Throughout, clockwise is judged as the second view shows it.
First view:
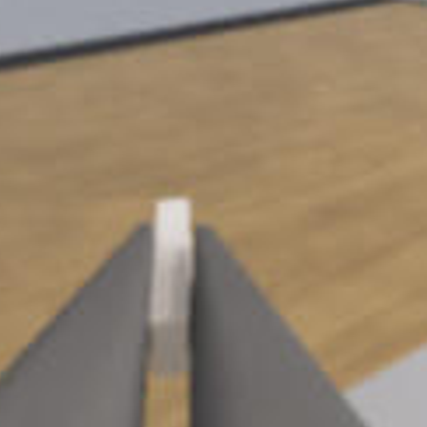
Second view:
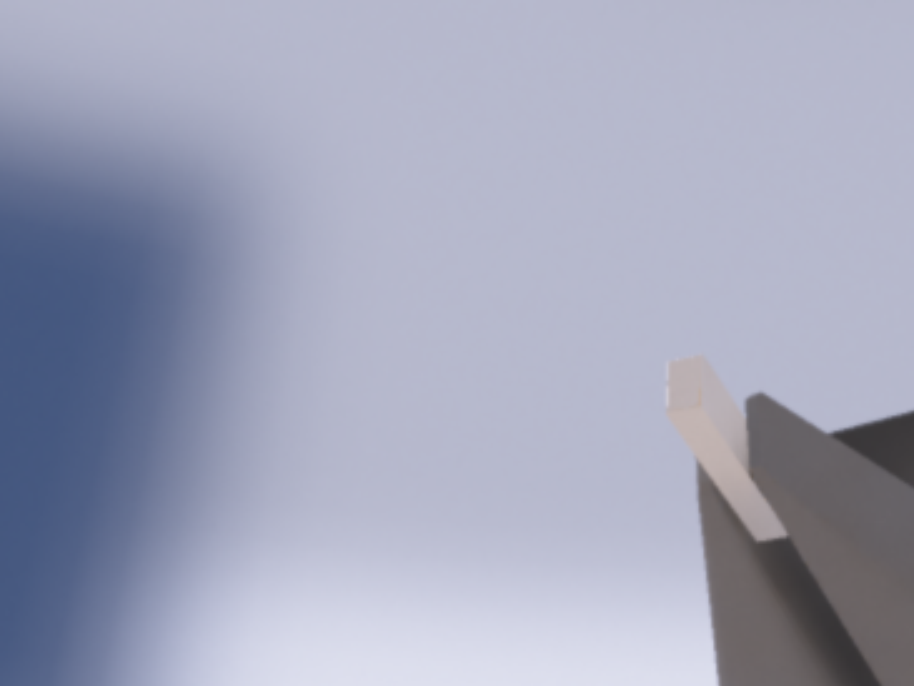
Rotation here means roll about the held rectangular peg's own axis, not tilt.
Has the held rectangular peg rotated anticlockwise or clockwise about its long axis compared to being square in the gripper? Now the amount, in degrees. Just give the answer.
Clockwise, 5.1 degrees
